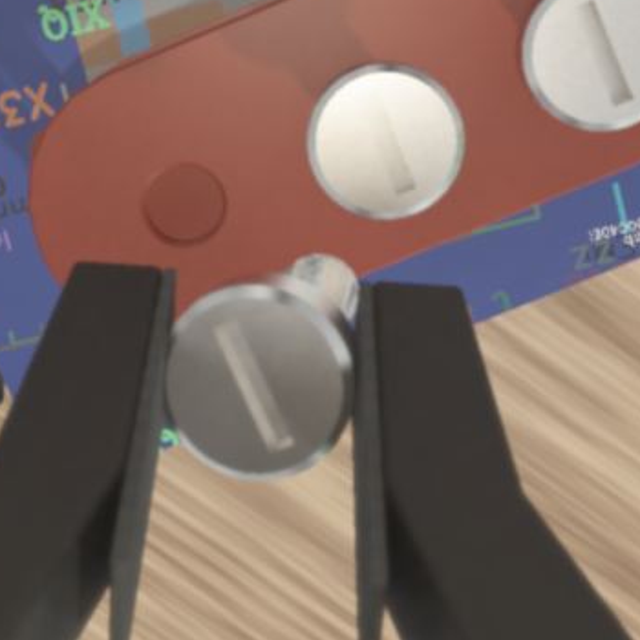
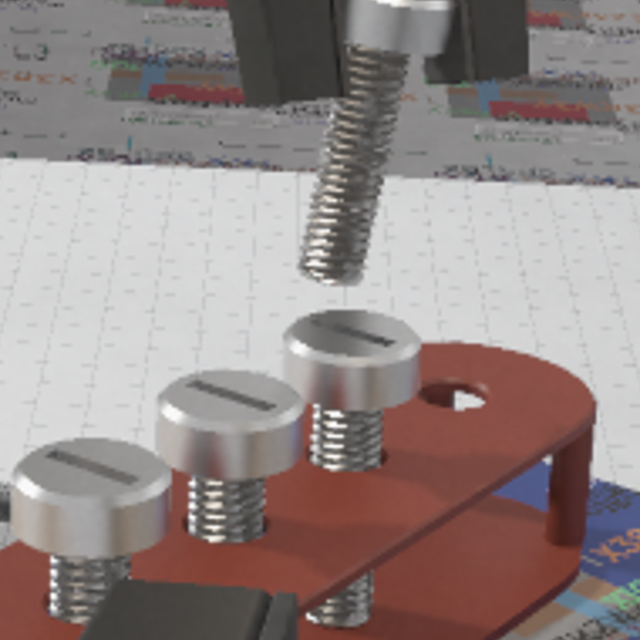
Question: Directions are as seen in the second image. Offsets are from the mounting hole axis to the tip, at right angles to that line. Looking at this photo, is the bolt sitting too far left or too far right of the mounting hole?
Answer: It's sitting too far left.

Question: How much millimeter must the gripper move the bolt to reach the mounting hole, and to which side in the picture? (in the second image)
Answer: 15.2 mm to the right

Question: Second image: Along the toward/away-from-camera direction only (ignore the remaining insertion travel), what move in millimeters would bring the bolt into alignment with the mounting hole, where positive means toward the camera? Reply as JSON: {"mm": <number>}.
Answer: {"mm": -3.3}

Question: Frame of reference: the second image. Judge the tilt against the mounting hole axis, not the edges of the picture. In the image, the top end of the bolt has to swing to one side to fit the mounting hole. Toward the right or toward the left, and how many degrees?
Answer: Toward the left, 8.5°

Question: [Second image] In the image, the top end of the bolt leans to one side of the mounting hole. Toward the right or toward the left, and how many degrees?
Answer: Toward the right, 8.5°

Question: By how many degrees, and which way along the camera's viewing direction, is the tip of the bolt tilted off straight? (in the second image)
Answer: 4.4° toward the camera

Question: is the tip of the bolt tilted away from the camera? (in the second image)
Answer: no

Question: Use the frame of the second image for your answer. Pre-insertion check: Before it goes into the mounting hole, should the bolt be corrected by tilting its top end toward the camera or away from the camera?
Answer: Its top end should be tilted 4.4° toward the camera.
